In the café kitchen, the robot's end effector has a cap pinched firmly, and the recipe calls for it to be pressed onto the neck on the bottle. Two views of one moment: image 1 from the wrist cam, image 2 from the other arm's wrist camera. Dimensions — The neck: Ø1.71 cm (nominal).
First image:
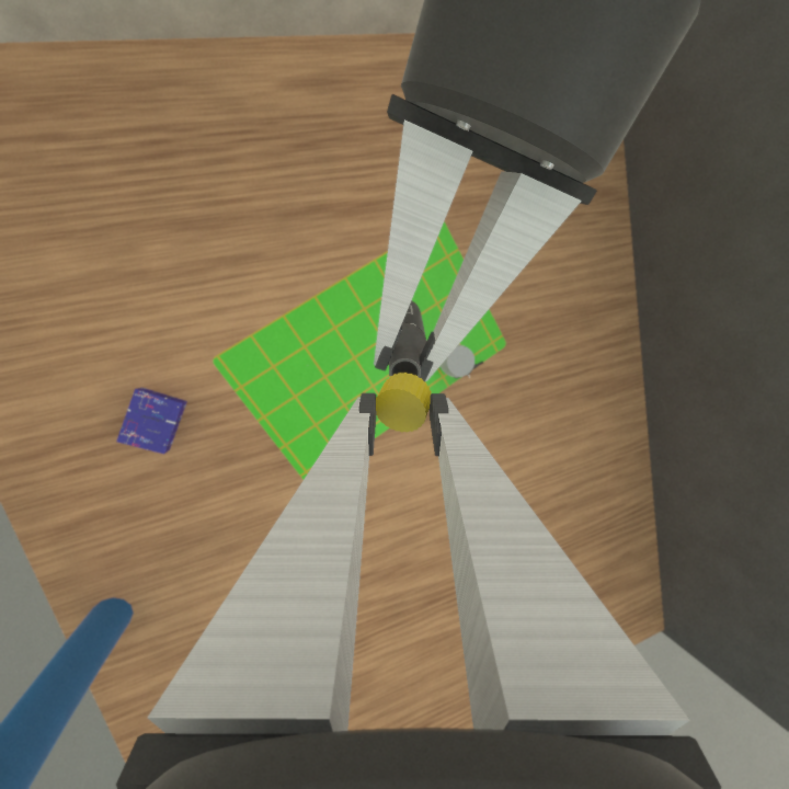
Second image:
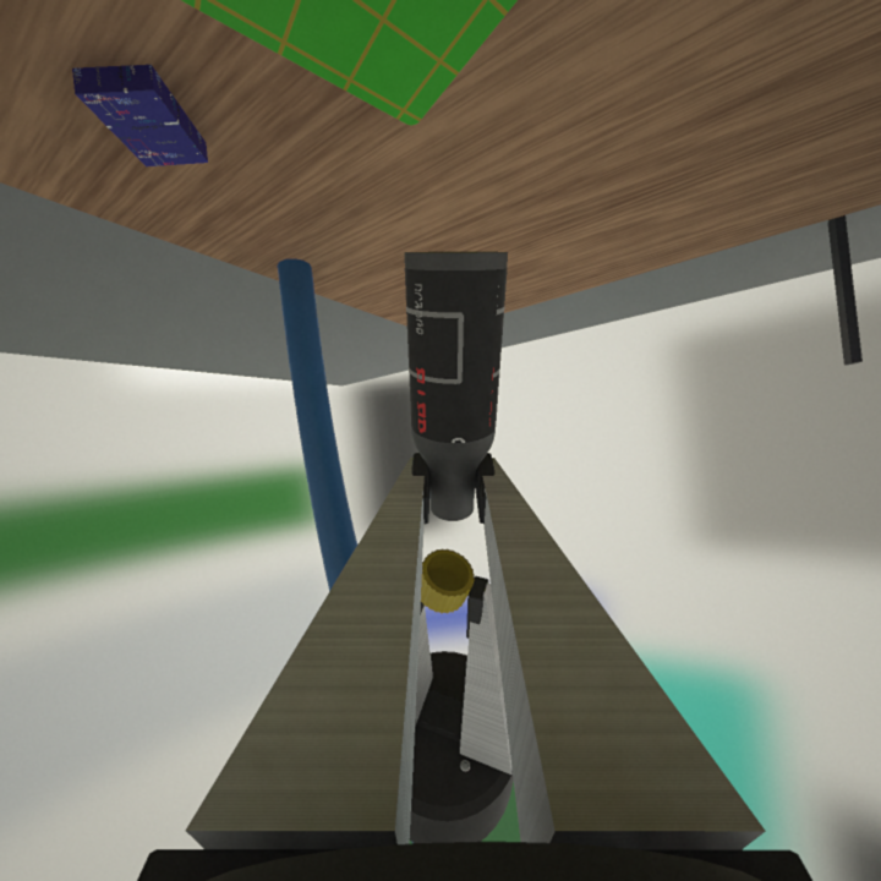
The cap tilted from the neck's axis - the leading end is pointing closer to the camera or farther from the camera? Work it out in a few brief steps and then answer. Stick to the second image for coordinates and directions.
Leading end at [448, 571]
10 mm back along its center line: [442, 584]
If it were straight, that would be at [448, 588]
The difference has a component of 2.5 px farther from the camera
At about 1.85 px/mm, that's 2.5 / 1.85 = 1.4 mm
Its rear end leans asin(1.4 / 10) = 8° that way, so its leading end points closer to the camera
Answer: closer
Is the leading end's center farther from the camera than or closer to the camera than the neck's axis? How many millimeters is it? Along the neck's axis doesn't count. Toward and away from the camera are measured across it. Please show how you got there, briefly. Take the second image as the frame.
The second image: leading end at [448, 571], neck at [452, 507]
The first image: leading end at [407, 394], neck at [404, 373]
Let g be the gap along the axis, d the offset away from the second image's camera, and s the offset to the right in the second image
s ≈ -1.3 mm
In the second image it looks 26.2 mm out along the axis: 0.79 g - 0.61 d = 26.2
In the first image it looks 9.7 mm out along the axis: 0.47 g + 0.82 d + 0.32 s = 9.7
Solving: g = 29.6 mm, d = -4.6 mm
Answer: closer, 4.6 mm
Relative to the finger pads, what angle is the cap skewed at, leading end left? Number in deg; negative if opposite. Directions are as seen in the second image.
-15
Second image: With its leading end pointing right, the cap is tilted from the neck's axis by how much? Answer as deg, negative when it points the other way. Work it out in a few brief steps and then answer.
Leading end at [448, 571]
10 mm back along its center line: [442, 584]
If it were straight, that would be at [448, 588]
The difference has a component of 5.5 px left
At about 2.31 px/mm, that's 5.5 / 2.31 = 2.4 mm
Its rear end leans asin(2.4 / 10) = 14° that way, so its leading end points right
Answer: 14
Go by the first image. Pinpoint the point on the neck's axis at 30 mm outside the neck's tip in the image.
[406, 403]
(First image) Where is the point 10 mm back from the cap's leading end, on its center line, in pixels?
[401, 407]
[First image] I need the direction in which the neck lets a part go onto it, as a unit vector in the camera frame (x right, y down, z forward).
[0.00, -0.53, 0.85]
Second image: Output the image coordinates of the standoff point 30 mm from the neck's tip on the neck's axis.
[451, 564]
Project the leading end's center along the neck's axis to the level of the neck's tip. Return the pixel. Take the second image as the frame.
[448, 515]
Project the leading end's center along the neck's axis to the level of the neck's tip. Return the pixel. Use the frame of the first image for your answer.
[405, 365]
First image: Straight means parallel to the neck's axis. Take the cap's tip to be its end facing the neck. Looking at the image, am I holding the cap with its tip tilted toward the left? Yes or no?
No
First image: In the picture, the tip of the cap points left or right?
right
